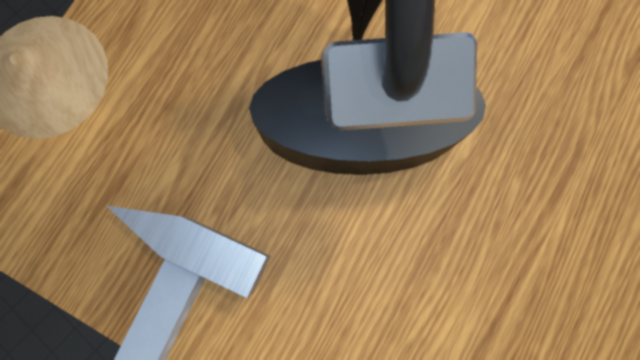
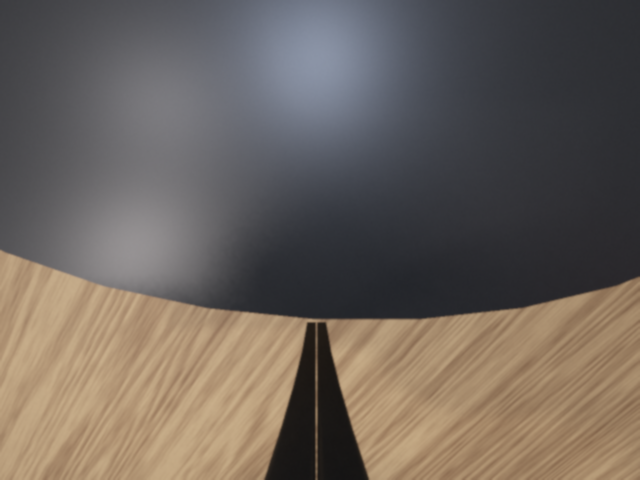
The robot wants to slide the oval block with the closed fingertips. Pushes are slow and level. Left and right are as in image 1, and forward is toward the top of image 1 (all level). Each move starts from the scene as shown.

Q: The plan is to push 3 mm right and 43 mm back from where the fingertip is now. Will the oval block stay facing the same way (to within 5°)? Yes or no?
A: Yes

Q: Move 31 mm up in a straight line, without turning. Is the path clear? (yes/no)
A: yes

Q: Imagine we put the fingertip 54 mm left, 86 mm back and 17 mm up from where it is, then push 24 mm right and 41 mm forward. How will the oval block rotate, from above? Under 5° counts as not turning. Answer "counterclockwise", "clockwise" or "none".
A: clockwise
